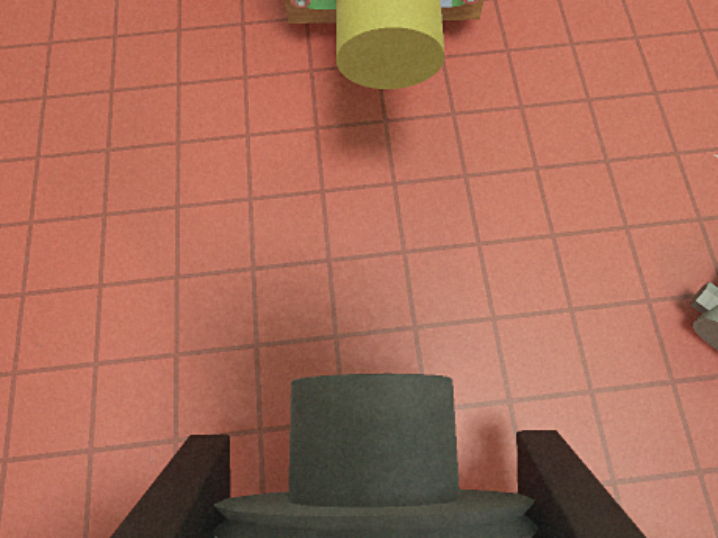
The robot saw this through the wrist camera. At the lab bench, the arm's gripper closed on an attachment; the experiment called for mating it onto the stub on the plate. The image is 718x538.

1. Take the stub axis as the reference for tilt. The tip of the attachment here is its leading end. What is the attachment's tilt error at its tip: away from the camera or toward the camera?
The tip is off by 4° toward the camera.
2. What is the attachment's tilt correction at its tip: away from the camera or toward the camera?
The tip needs 4° away from the camera.
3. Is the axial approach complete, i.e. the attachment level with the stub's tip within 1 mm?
No
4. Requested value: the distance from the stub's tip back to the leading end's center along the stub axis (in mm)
53
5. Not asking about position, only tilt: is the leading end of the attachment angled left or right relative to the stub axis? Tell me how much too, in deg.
0°
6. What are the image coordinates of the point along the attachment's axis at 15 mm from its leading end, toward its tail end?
[373, 474]
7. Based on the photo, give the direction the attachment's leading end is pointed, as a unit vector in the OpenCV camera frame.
[-0.01, -0.93, 0.37]
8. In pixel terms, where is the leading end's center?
[371, 380]
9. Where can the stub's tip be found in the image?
[390, 60]
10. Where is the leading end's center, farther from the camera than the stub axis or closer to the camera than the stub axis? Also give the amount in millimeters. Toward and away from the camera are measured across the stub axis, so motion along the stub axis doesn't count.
20 mm farther
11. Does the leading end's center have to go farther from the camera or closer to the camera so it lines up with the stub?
Closer
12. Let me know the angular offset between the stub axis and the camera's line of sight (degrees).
56
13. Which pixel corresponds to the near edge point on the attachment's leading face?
[369, 373]
